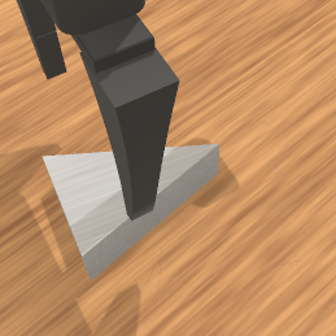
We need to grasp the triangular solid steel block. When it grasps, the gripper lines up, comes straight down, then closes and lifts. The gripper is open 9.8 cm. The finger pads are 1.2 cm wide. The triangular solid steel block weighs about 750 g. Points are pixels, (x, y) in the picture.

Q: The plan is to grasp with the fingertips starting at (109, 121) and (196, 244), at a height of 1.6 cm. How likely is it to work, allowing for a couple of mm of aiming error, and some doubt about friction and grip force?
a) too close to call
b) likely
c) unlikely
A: a
